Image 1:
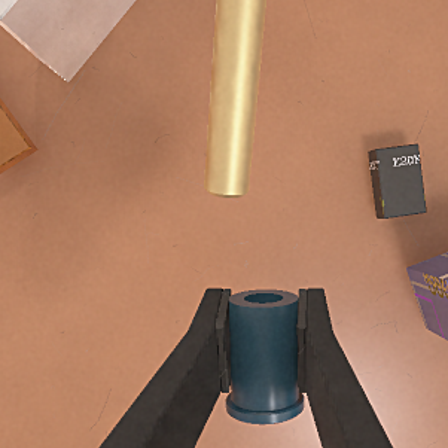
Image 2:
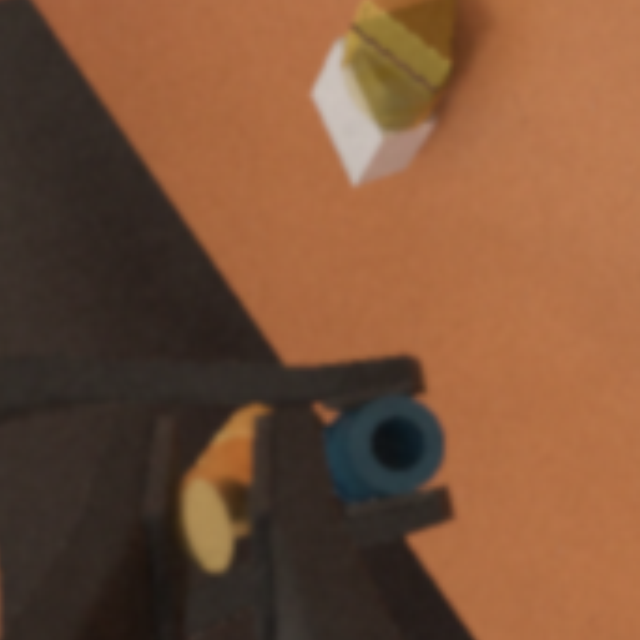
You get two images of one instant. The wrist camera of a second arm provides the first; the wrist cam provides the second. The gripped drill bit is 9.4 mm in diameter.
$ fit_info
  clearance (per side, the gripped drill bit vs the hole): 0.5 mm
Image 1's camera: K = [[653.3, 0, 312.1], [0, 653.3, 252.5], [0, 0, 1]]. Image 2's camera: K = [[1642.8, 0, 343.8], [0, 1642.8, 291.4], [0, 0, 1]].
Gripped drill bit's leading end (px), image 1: (226, 192)
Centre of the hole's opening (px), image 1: (263, 298)
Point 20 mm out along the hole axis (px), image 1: (262, 222)
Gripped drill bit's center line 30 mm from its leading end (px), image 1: (238, 43)
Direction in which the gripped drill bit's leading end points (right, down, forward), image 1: [-0.12, 0.93, 0.36]
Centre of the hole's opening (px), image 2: (397, 444)
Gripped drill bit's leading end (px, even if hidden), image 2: (256, 434)
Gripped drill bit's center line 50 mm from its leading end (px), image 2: (239, 466)
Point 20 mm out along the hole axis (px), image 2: (419, 436)
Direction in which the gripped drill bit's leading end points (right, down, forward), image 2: [-0.01, 0.00, 1.00]
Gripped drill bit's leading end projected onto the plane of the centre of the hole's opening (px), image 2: (239, 447)
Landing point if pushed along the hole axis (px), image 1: (229, 332)
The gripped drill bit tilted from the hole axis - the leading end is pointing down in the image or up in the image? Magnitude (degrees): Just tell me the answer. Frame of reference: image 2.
Up, 9°
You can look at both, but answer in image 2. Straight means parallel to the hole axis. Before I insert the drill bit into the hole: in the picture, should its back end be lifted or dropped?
Lifted
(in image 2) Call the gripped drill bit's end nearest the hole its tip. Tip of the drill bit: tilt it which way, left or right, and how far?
8° to the left
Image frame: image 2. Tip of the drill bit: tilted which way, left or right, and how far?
8° to the right
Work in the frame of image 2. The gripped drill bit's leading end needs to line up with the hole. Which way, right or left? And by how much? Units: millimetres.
Right, 29.0 mm
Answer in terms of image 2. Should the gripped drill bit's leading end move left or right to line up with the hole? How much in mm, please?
Right, 29.0 mm
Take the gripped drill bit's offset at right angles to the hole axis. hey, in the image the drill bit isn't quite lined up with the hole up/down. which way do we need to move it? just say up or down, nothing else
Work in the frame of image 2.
up
